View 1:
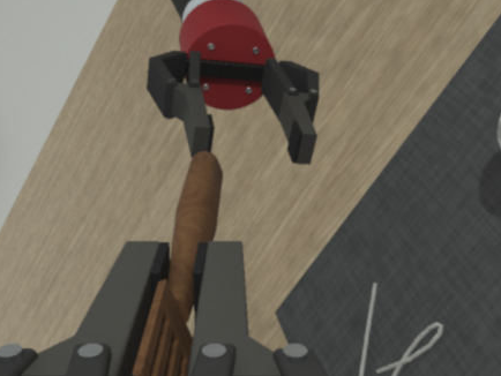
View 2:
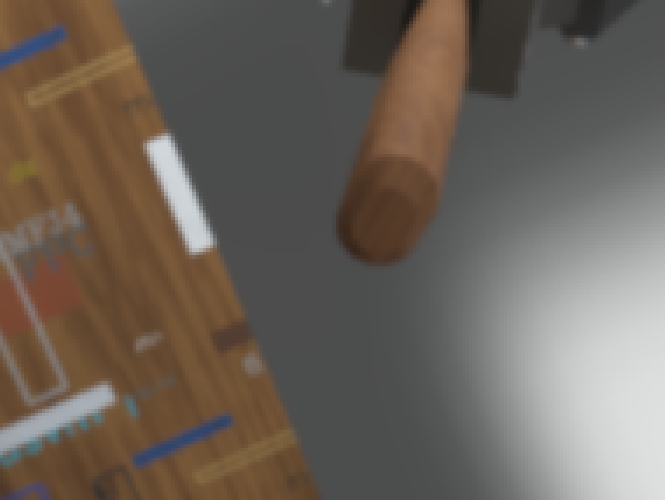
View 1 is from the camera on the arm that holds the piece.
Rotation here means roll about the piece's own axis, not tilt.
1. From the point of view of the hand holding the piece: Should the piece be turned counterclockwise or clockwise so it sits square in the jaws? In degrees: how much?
20 degrees clockwise
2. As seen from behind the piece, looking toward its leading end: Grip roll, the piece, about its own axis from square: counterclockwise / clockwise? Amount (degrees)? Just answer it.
20 degrees counterclockwise
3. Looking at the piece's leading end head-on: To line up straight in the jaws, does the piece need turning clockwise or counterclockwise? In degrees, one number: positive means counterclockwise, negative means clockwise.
20
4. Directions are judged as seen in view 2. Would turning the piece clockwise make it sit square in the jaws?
no
